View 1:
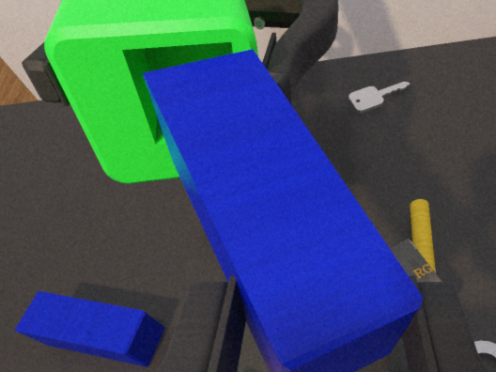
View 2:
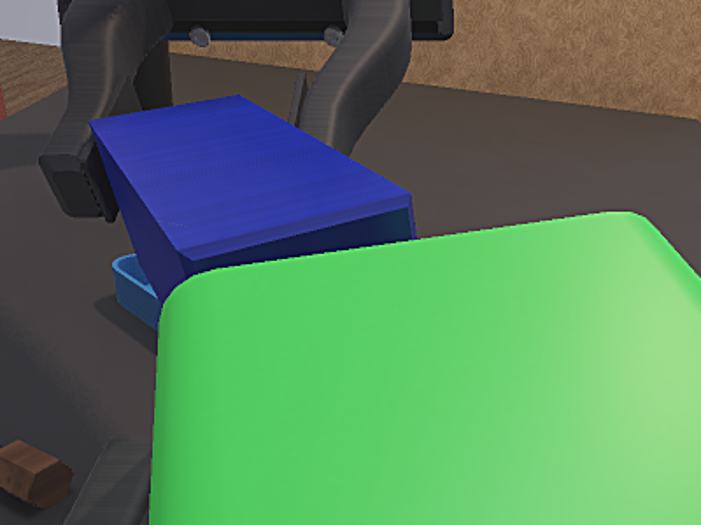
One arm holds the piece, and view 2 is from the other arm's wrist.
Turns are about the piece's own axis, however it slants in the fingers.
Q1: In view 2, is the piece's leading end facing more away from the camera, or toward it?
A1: toward
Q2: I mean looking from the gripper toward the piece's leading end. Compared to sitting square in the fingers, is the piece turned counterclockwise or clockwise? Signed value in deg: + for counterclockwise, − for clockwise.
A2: -4.6
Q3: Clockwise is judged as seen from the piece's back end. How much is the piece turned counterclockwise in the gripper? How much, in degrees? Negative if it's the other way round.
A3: -4.6
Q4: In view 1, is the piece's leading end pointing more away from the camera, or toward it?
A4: away
